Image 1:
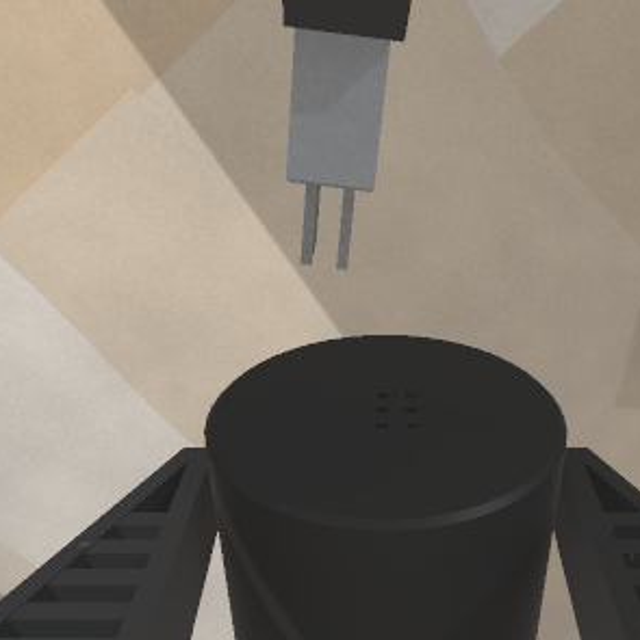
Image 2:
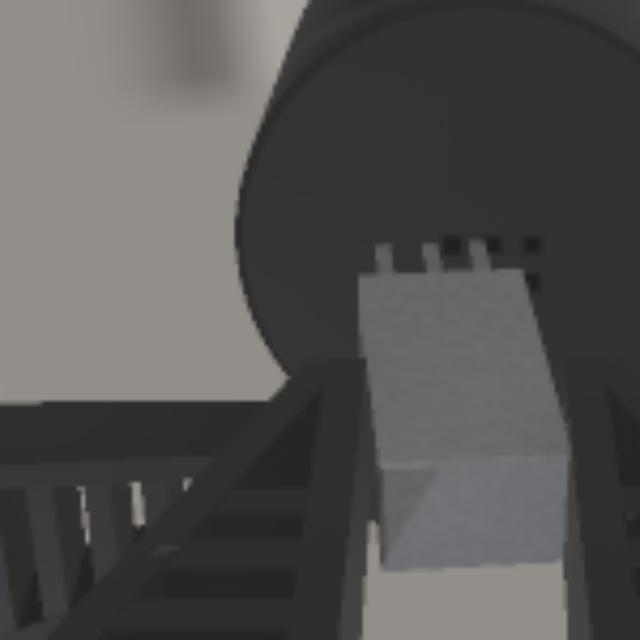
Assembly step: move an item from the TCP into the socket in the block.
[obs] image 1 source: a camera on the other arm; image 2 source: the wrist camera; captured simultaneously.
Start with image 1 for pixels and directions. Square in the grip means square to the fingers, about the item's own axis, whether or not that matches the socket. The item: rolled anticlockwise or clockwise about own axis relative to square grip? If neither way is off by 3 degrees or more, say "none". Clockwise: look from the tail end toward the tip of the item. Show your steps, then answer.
Across its tip, its midline runs from [303, 252] to [348, 258]
Square in the fingers, that would run from [303, 252] to [348, 258]
So it's rolled about 0°
Final answer: none
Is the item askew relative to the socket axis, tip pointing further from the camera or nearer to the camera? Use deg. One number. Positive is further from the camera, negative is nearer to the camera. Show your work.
Tip at [325, 255]
10 mm back along its center line: [334, 150]
If it were straight, that would be at [321, 152]
The difference has a component of 3.0 px further from the camera
At about 3.04 px/mm, that's 3.0 / 3.04 = 1.0 mm
Its tail end leans asin(1.0 / 10) = 6° that way, so its tip points nearer to the camera
Final answer: -6
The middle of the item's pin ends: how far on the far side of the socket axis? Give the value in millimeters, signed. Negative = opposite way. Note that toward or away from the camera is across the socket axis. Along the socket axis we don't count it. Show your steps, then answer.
Image 1: tip at [325, 255], socket at [396, 408]
Image 2: tip at [430, 270], socket at [492, 264]
Let g be the gap along the axis, d the offset away from image 1's camera, and s the offset to the right in image 1
s ≈ -7.5 mm
In image 1 it looks 15.3 mm out along the axis: 0.86 g + 0.51 d + 0.02 s = 15.3
In image 2 it looks -4.7 mm across the axis (right is positive): 1.0 d - 0.02 s = -4.7
Solving: g = 20.8 mm, d = -4.9 mm
Final answer: -4.9
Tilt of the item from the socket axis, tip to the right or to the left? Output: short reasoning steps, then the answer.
Tip at [325, 255]
10 mm back along its center line: [334, 150]
If it were straight, that would be at [321, 152]
The difference has a component of 13.2 px to the right
At about 10.61 px/mm, that's 13.2 / 10.61 = 1.2 mm
Its tail end leans asin(1.2 / 10) = 7° that way, so its tip points to the left
Final answer: Left
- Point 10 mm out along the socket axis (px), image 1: [397, 332]
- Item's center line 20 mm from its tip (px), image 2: [456, 411]
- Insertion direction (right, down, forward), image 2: [0.00, -0.49, 0.87]
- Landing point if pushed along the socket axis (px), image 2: [434, 183]
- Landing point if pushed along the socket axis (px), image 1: [333, 430]
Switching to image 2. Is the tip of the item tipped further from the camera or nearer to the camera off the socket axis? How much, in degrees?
7 degrees nearer
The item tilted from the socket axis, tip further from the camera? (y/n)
No
